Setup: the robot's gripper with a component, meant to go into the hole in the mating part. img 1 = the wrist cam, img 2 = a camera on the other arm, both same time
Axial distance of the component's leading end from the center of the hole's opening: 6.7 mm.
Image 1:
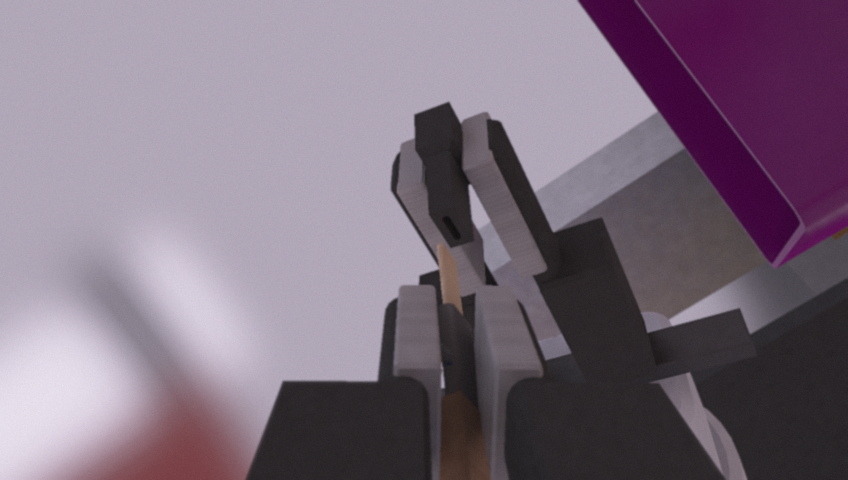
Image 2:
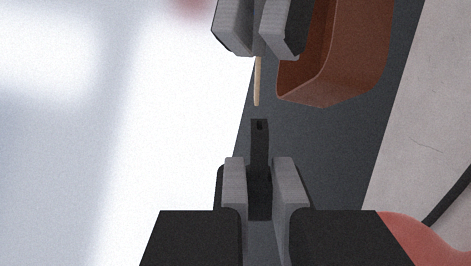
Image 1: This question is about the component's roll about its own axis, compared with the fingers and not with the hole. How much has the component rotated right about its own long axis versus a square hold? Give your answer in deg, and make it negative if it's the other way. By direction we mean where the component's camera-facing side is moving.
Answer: -26

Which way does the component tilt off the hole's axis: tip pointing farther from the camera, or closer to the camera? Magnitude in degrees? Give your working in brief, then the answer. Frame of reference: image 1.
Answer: If it were straight, the component would be seen about 50° from end-on
It's seen about 51° from end-on
Its back end leans 51 - 50 = 1° farther from the camera, so its tip points closer to the camera
Final answer: Closer, 1°

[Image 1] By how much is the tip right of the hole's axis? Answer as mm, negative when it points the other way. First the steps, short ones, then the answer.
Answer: Tip at [446, 253], hole at [451, 228]
Gap along the axis ≈ 6.7 mm
Pushed straight in, it lands at [444, 226]
Its miss has a component of 7.2 px left
Scale that way ≈ 5.28 px/mm
Offset = 7.2 / 5.28 = 1.4 mm
Final answer: -1.4

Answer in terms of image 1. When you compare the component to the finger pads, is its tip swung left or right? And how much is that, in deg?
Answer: Left, 4°

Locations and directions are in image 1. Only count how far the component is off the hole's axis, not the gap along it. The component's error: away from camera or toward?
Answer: Toward the camera.

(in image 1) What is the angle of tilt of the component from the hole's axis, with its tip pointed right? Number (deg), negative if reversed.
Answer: -2

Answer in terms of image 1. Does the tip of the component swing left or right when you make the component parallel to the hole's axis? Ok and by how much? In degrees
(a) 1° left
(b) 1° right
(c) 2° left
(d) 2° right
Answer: d
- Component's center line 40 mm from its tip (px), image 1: [470, 458]
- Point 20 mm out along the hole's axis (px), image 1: [458, 313]
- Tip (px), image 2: [256, 101]
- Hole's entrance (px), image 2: [259, 125]
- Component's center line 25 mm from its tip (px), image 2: [260, 11]
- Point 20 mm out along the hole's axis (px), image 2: [261, 56]
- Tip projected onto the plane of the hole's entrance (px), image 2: [255, 123]
